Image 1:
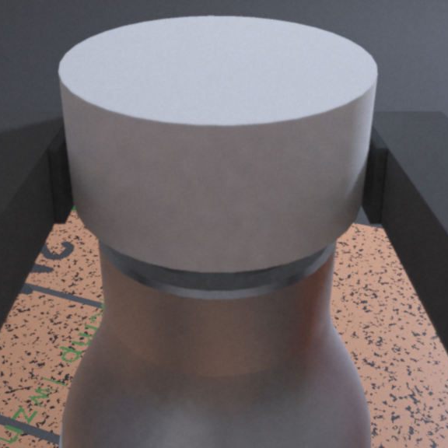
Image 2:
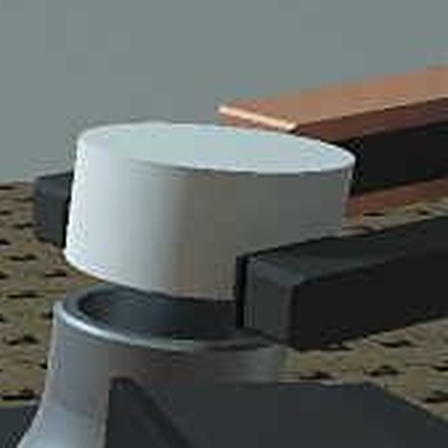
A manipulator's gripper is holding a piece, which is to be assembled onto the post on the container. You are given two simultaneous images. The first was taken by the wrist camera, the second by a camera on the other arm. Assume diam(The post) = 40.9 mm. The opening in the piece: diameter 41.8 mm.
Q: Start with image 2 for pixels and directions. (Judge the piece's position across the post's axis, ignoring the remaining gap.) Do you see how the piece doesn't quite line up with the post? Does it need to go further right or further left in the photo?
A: It needs to go further left.
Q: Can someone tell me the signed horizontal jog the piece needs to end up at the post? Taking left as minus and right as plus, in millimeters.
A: -2.7 mm
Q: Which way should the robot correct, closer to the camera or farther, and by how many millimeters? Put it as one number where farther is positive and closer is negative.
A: -2.3 mm
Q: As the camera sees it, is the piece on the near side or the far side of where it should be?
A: the far side
